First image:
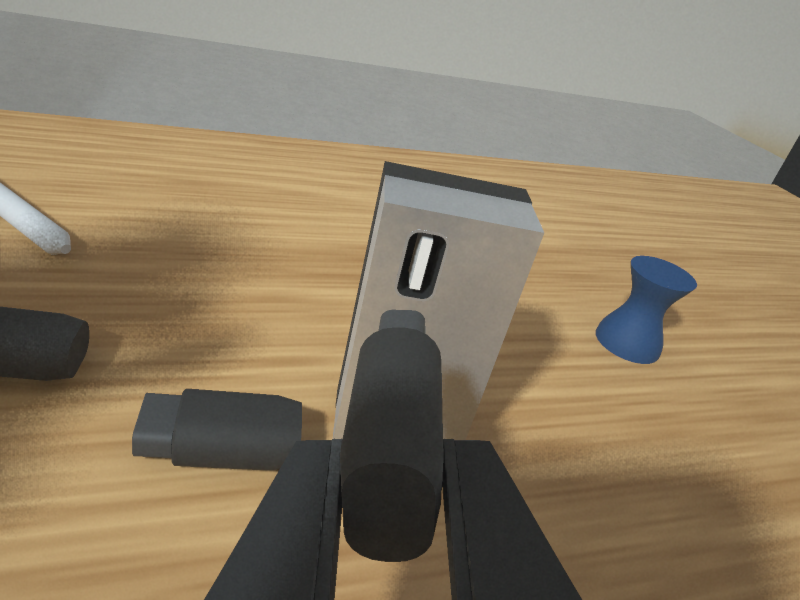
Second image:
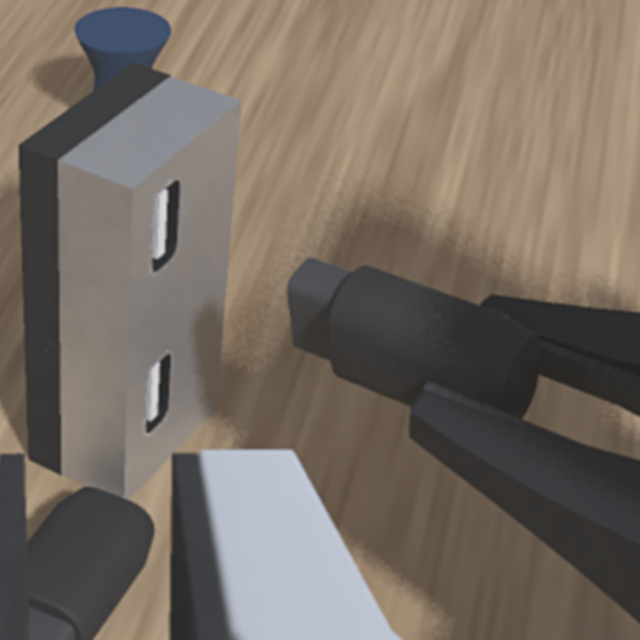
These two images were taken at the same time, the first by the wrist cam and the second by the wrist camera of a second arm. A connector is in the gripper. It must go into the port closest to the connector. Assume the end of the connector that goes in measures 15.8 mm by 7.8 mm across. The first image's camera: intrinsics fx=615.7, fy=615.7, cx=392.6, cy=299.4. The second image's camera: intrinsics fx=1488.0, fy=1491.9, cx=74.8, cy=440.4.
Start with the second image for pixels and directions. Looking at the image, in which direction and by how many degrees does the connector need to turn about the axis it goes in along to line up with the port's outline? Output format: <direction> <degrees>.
clockwise 12
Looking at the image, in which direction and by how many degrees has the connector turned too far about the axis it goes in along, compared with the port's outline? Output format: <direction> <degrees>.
counterclockwise 12
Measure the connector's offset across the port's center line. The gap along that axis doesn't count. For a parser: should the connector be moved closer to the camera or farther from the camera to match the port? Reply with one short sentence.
It should be moved farther from the camera.
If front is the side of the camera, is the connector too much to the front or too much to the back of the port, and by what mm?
Too much to the front, 2.8 mm.
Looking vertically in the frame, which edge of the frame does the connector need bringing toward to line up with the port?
The top edge
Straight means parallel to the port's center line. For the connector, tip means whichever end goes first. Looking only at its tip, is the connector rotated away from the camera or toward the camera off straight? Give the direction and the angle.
Away from the camera, 6°
